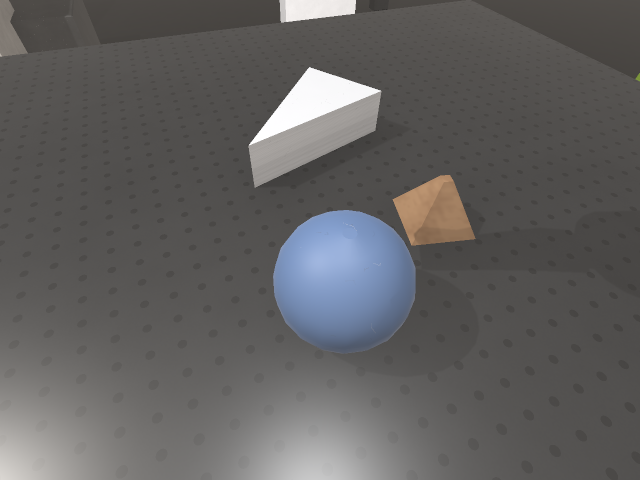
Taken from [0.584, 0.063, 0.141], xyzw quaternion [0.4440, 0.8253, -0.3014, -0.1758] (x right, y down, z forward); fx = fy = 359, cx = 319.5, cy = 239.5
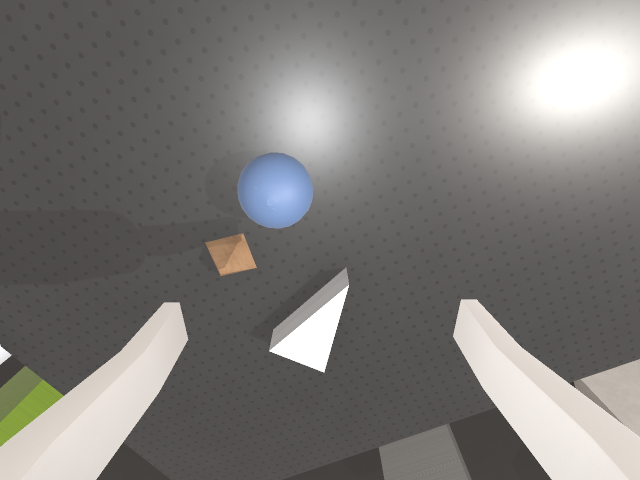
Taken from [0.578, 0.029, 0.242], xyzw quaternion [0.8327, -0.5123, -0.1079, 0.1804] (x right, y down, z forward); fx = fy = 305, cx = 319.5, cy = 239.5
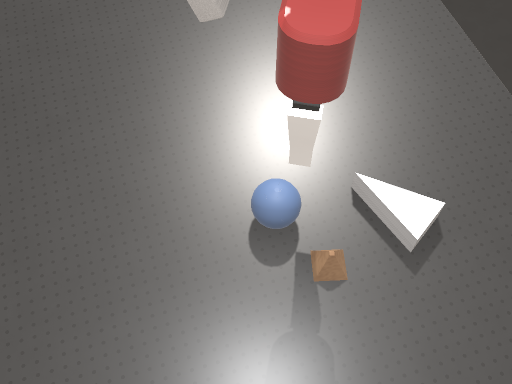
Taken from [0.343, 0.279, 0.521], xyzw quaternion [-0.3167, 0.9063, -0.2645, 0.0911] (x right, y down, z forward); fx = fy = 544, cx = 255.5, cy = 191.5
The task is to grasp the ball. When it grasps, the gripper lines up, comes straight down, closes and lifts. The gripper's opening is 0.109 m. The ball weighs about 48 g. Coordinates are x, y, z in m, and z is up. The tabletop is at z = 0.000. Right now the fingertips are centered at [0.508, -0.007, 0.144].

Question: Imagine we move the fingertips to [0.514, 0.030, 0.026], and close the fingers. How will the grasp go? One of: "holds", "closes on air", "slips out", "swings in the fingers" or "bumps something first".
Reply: holds

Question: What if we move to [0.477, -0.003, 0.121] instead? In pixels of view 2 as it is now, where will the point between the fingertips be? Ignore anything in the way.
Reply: [284, 331]

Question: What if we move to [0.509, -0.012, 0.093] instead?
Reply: [328, 261]

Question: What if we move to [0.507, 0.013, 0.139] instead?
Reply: [273, 294]

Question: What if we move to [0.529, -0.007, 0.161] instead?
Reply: [351, 305]

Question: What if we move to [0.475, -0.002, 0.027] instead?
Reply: [294, 250]

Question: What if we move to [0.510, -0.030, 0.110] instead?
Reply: [362, 289]

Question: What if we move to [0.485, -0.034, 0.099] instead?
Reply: [343, 313]

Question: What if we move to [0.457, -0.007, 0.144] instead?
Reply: [270, 399]
